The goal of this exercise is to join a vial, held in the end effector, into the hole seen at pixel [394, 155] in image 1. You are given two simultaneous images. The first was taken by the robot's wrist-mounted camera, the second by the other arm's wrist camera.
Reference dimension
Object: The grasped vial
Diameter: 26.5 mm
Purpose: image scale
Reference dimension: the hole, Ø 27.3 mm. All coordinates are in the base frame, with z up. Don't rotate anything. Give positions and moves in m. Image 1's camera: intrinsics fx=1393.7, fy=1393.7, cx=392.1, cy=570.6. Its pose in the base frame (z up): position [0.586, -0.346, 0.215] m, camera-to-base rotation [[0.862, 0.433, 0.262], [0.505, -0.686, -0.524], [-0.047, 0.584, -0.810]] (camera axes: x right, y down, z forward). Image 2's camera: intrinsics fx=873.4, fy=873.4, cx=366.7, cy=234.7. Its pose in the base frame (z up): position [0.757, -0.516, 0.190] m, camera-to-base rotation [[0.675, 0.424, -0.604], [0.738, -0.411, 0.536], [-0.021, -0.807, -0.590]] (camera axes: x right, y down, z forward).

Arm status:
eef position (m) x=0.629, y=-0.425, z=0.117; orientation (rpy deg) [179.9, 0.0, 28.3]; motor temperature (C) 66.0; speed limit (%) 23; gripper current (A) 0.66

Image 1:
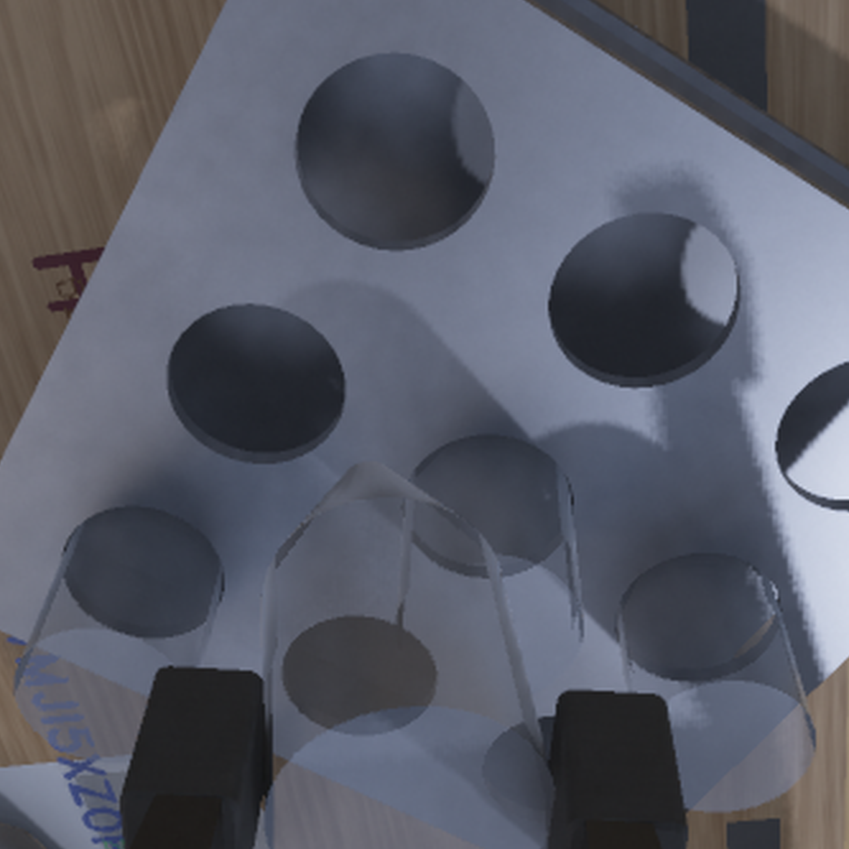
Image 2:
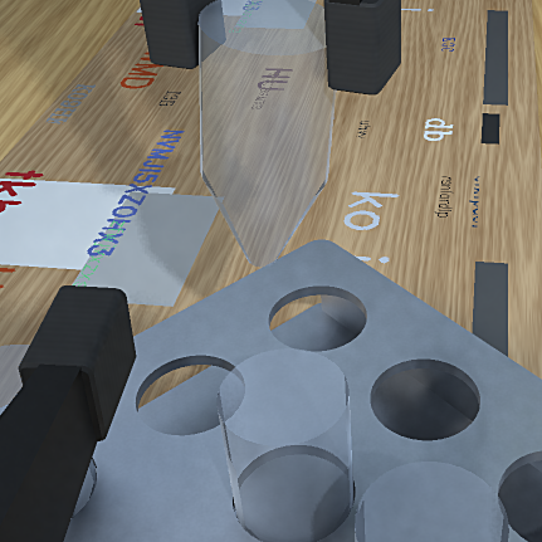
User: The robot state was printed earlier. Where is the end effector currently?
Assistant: x=0.629, y=-0.425, z=0.117
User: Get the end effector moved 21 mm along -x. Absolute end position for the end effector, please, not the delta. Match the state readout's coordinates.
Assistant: x=0.608, y=-0.425, z=0.117
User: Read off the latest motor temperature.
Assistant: 66.0 C
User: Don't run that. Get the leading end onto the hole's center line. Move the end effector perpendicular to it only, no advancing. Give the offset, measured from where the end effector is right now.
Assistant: x=-0.012, y=0.024, z=0.000
